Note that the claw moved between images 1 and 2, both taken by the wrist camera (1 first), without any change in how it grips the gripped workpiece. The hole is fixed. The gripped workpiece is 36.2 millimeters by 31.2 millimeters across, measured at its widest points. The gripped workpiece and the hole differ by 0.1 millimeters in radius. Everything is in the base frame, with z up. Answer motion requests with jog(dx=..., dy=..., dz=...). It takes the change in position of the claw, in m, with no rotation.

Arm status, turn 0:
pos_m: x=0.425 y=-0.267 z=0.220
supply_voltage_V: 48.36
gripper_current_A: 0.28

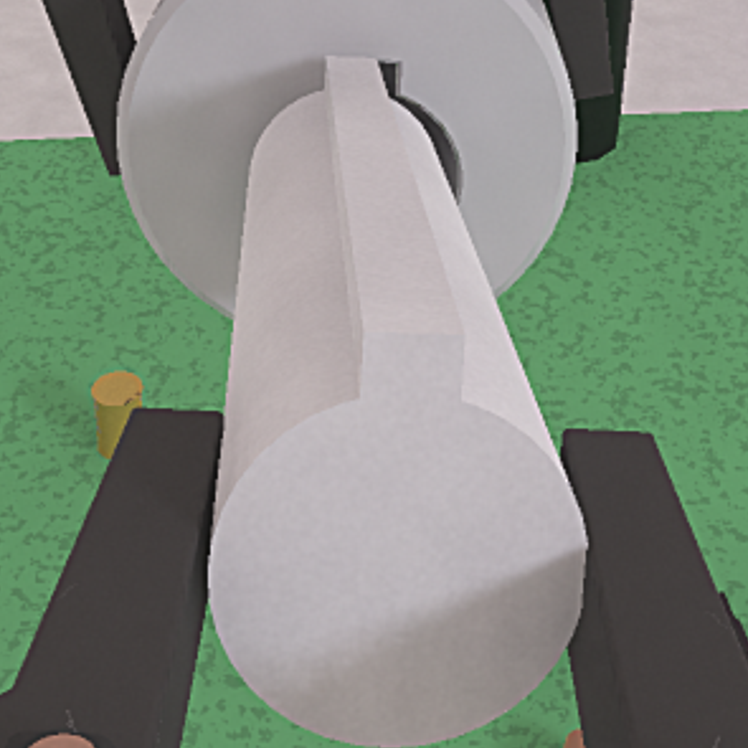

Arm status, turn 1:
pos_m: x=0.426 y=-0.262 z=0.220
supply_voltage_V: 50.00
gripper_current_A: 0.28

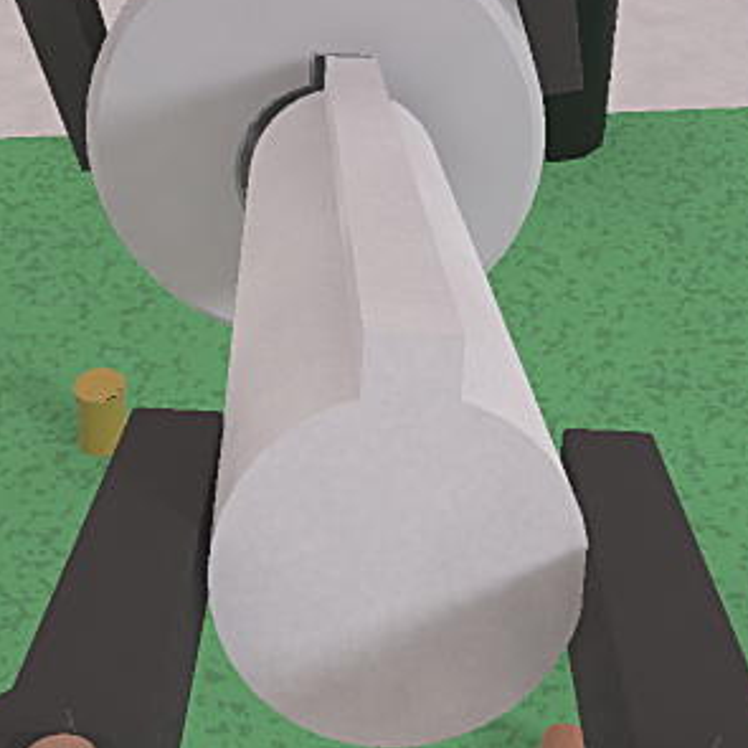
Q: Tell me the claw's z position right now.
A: 0.220 m
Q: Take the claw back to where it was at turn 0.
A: jog(dx=-0.001, dy=-0.005, dz=0.000)
